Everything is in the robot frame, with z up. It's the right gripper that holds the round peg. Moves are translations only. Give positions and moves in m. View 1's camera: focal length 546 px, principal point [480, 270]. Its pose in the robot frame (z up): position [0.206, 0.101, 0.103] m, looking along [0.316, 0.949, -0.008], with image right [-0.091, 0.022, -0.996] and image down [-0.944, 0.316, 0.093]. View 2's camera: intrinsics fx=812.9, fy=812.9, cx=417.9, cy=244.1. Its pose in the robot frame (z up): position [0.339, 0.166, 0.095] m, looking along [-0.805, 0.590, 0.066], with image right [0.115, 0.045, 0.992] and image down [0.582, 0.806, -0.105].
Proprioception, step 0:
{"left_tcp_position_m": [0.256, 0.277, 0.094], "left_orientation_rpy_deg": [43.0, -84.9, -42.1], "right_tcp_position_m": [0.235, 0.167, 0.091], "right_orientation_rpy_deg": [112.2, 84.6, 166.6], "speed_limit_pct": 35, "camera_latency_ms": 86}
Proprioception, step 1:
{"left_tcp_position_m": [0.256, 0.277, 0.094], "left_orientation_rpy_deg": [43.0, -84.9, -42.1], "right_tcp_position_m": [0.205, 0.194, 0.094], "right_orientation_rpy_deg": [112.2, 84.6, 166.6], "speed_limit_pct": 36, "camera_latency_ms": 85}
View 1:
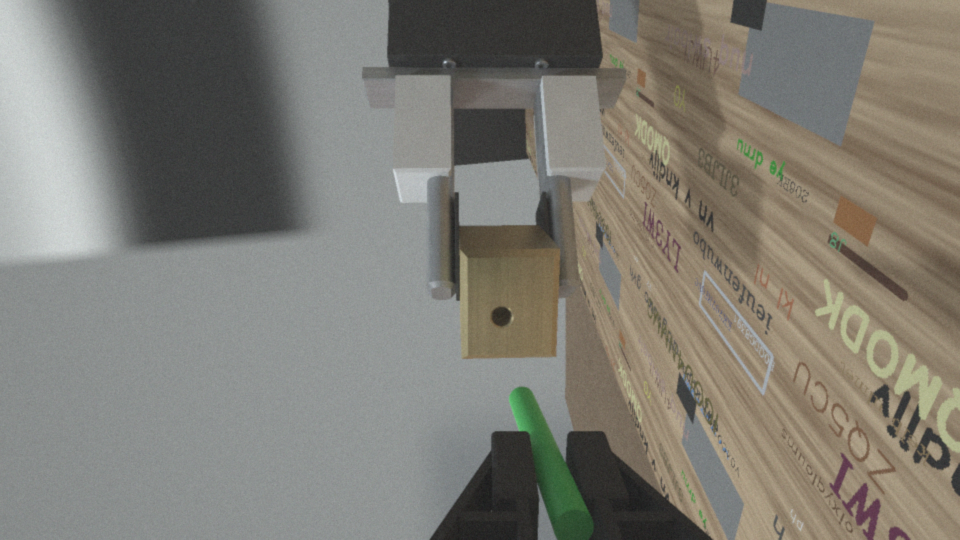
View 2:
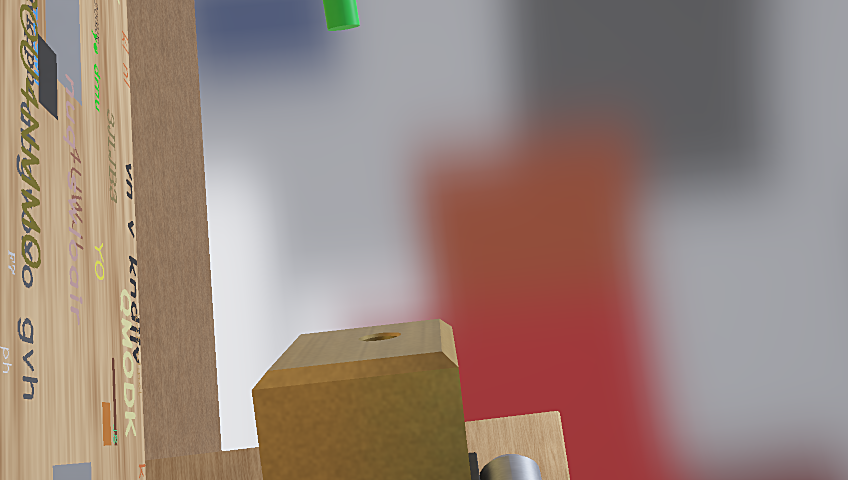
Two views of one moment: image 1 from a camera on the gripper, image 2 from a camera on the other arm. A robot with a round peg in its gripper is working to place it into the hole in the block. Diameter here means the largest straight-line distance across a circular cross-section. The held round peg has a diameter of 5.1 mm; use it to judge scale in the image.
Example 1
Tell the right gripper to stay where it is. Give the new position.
[0.205, 0.194, 0.094]
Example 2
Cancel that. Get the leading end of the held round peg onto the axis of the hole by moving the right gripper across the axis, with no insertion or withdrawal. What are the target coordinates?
[0.205, 0.194, 0.094]
